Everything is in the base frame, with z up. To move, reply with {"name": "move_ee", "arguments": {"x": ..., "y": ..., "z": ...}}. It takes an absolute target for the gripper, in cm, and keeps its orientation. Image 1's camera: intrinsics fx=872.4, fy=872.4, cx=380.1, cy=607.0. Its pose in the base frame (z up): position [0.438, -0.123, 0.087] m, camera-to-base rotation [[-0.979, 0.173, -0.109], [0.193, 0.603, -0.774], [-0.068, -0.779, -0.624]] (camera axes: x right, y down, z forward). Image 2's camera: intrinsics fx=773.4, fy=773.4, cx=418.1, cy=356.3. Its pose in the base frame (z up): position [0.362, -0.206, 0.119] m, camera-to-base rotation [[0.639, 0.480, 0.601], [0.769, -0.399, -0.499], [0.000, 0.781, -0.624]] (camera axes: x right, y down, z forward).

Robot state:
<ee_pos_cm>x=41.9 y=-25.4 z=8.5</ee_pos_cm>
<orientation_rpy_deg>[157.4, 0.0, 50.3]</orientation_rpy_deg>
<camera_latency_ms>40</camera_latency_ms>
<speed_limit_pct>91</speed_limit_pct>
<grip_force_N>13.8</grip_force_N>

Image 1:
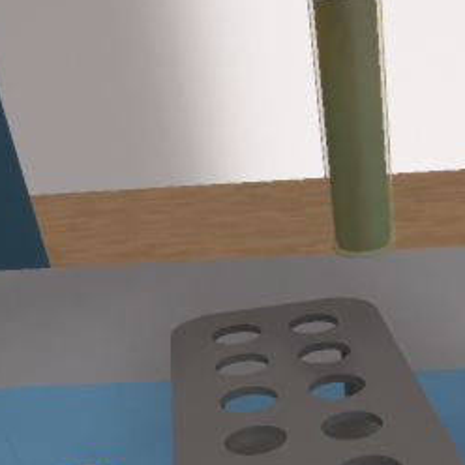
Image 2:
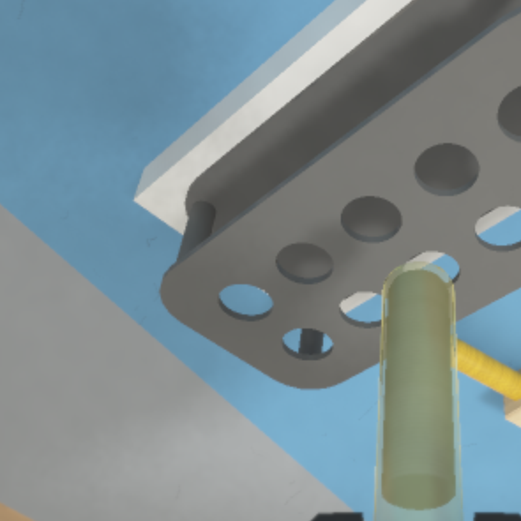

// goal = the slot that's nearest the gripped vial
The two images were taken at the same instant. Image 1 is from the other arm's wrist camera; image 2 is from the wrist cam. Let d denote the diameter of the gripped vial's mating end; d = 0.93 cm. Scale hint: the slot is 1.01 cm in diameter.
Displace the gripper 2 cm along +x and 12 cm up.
{"name": "move_ee", "arguments": {"x": 43.9, "y": -25.4, "z": 20.5}}
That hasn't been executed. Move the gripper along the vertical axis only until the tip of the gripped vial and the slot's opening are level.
{"name": "move_ee", "arguments": {"x": 41.9, "y": -25.4, "z": 5.9}}
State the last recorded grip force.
13.8 N
